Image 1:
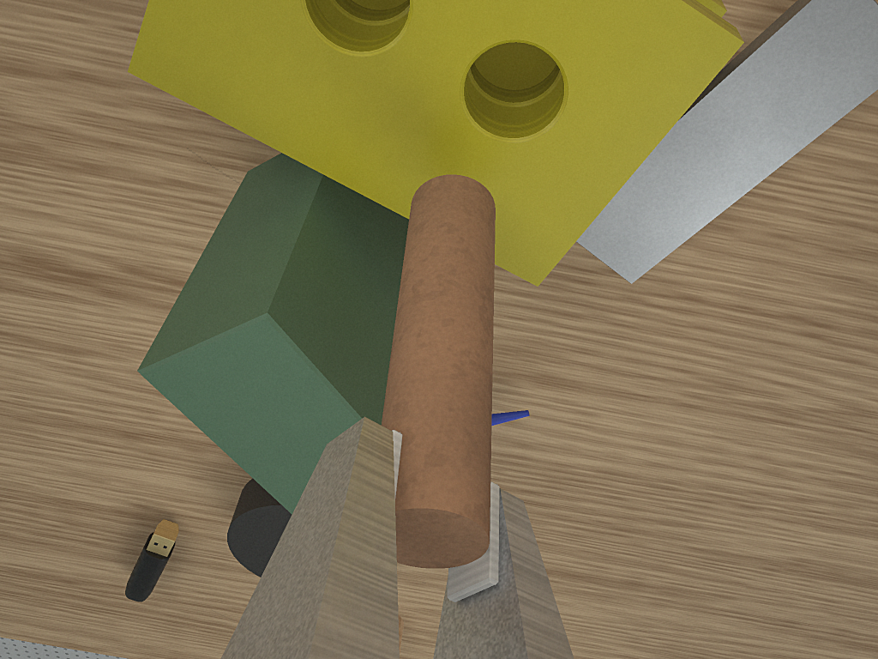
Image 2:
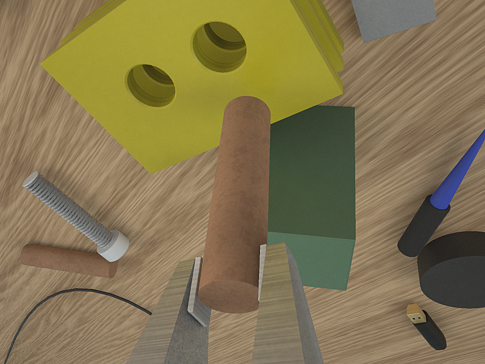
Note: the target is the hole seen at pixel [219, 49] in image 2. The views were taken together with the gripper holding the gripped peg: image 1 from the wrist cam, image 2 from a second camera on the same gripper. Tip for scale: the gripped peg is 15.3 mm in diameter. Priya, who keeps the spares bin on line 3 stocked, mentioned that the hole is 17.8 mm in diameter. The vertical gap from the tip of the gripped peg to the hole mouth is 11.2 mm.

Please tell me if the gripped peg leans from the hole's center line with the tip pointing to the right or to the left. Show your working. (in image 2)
Tip at (247, 115)
50 mm back along its center line: (236, 241)
If it were straight, that would be at (213, 236)
The difference has a component of 23.0 px to the right
At about 4.01 px/mm, that's 23.0 / 4.01 = 5.7 mm
Its rear end leans asin(5.7 / 50) = 7° that way, so its tip points to the left
So: Left

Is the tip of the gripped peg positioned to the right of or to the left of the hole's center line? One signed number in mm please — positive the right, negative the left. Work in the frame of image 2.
15.5

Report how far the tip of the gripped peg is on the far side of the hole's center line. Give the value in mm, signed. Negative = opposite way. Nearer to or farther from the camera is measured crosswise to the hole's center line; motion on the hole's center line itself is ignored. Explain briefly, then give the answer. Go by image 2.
Image 2: tip at (247, 115), hole at (219, 49)
Image 1: tip at (453, 209), hole at (513, 93)
Let g be the gap along the axis, d the offset away from image 2's camera, and s the offset to the right in image 2
s ≈ 15.5 mm
In image 2 it looks 15.0 mm out along the axis: 0.52 g + 0.85 d - 0.09 s = 15.0
In image 1 it looks -9.9 mm across the axis (right is positive): -0.99 d + 0.15 s = -9.9
Solving: g = 11.3 mm, d = 12.3 mm
So: 12.3
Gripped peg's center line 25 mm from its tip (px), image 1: (445, 307)
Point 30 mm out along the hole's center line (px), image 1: (509, 179)
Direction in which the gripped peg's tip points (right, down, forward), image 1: [0.06, -0.73, 0.68]
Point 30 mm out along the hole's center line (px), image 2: (195, 103)
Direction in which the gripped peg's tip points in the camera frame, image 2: [0.06, -0.73, 0.68]
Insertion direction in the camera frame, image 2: [0.17, -0.71, 0.69]
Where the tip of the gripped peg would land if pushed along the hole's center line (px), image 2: (252, 95)
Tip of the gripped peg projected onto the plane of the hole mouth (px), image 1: (457, 178)
